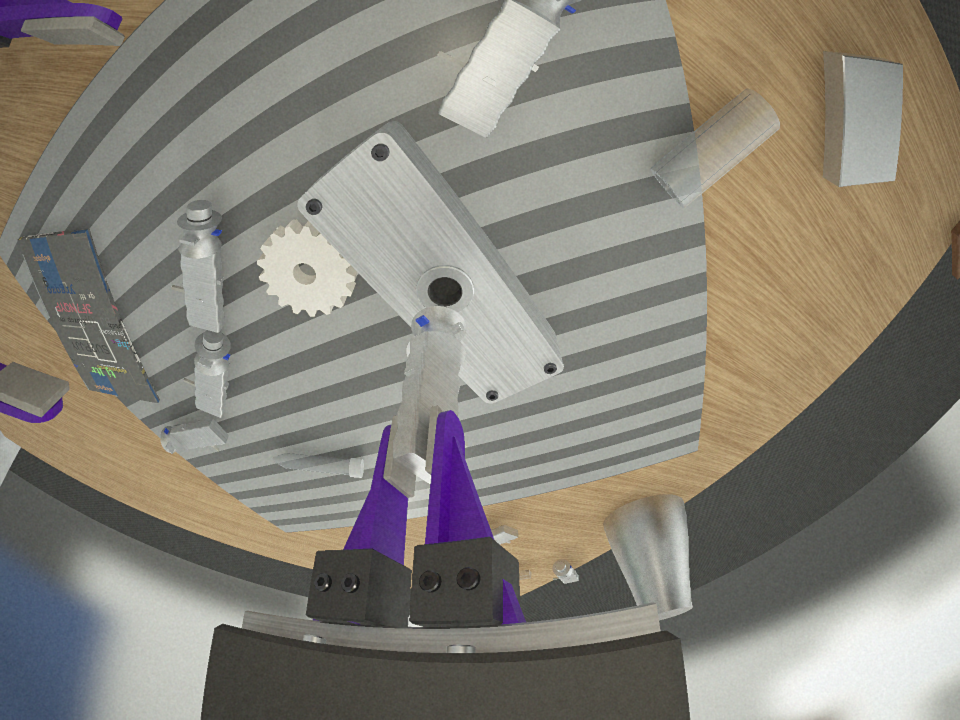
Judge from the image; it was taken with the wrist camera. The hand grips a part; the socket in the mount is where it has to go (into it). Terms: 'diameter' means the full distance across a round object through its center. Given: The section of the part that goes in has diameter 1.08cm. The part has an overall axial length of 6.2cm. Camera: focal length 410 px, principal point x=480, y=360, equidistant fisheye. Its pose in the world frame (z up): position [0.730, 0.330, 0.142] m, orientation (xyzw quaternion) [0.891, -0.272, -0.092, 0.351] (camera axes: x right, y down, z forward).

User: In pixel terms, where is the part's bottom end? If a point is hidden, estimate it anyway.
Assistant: x=440, y=316
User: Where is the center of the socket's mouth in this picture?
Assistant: x=445, y=291
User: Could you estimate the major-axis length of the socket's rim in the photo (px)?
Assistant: 32 px
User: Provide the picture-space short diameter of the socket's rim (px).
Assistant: 27 px
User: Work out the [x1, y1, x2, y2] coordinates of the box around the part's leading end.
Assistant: [425, 305, 454, 327]
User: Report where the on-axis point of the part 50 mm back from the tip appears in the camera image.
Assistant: x=427, y=432
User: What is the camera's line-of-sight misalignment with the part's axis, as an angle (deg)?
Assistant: 40 deg
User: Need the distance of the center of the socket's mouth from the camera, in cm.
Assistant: 14.7 cm
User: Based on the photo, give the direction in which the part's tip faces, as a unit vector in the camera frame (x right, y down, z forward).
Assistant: [0.00, -0.71, 0.70]
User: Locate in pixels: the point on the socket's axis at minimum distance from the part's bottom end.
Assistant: x=444, y=299
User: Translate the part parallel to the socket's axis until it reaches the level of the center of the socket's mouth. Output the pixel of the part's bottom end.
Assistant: x=440, y=309
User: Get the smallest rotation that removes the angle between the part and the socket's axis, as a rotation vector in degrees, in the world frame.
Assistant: [-2, 3, 0]
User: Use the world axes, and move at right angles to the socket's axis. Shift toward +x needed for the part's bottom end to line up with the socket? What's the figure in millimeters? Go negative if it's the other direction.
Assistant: +6
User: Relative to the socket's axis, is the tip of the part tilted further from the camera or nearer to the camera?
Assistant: nearer
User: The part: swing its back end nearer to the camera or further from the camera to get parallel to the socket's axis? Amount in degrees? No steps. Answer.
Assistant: nearer, 3 deg
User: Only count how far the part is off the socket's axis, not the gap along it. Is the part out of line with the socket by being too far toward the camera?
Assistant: No
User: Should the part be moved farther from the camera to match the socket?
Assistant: No
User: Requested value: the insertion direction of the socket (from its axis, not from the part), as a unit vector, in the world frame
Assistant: [0.00, 0.00, -1.00]
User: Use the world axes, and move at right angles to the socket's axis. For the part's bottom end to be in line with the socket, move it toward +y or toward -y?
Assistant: +y
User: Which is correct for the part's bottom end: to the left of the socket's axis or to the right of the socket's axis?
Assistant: left
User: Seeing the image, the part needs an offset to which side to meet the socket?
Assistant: The right
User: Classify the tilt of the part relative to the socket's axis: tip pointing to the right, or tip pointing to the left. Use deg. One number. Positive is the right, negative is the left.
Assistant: +1
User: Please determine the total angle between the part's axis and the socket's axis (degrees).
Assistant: 3 deg
